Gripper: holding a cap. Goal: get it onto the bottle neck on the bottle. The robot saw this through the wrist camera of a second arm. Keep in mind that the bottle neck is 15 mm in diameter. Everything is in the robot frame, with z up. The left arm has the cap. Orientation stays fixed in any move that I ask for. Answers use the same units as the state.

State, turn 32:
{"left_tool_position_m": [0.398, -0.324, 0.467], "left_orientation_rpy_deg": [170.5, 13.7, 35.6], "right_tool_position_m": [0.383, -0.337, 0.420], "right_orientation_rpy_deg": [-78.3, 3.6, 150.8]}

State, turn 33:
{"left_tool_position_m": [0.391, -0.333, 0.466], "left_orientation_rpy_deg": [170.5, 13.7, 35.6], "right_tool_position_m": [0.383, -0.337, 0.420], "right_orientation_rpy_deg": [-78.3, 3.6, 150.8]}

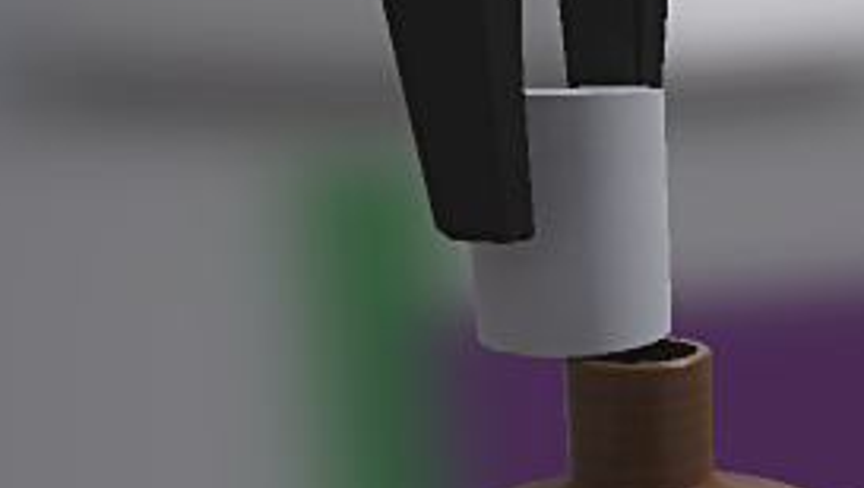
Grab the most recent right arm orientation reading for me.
[-78.3, 3.6, 150.8]
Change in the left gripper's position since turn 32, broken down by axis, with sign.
[-0.007, -0.009, -0.001]
